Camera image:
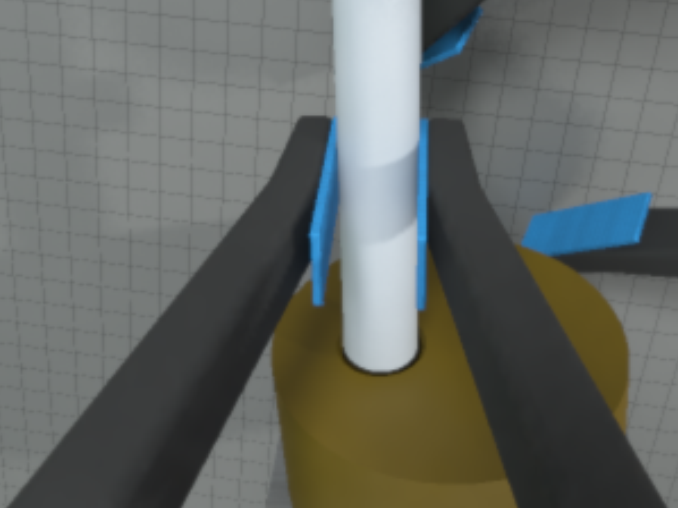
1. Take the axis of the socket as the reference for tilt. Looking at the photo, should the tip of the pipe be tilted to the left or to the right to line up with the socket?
To the right.

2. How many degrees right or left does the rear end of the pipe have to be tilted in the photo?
3° left.

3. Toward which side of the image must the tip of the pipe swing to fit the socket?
Right

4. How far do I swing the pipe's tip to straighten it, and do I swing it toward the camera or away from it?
2°, toward the camera

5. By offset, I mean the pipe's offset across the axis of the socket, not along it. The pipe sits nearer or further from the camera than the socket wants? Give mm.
Nearer, 2.3 mm.

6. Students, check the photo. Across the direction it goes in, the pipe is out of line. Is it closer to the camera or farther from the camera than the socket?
Closer
